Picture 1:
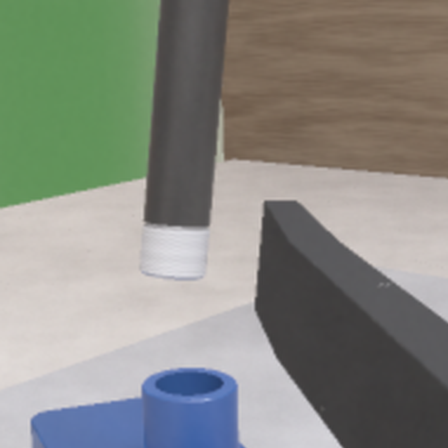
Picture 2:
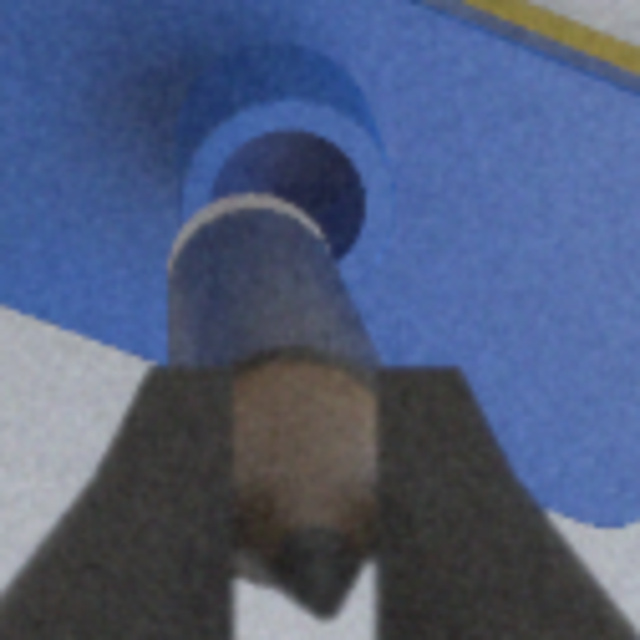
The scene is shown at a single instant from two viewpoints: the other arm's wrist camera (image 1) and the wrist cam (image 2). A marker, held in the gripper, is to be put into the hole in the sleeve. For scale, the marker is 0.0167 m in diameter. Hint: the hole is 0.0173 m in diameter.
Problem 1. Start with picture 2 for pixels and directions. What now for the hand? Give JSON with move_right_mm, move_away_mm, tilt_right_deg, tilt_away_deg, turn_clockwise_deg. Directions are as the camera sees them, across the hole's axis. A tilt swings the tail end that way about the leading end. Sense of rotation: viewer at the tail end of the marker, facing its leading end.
{"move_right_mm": 5.2, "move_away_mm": 1.4, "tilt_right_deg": -1, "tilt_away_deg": 10, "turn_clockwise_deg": 0}
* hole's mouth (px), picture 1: [189, 383]
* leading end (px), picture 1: [172, 275]
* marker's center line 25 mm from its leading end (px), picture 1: [180, 176]
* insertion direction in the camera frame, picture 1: [0.07, 0.97, 0.24]
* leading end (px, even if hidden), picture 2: [250, 276]
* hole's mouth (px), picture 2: [288, 206]
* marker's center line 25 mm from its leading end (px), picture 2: [258, 312]
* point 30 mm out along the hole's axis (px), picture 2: [305, 288]
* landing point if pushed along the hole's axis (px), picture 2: [239, 202]
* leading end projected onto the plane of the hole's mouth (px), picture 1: [176, 377]

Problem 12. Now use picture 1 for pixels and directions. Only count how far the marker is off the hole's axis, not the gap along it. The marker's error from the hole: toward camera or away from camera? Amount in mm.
Away from camera, 4.4 mm.

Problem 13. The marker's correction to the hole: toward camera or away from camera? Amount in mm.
Toward camera, 4.4 mm.
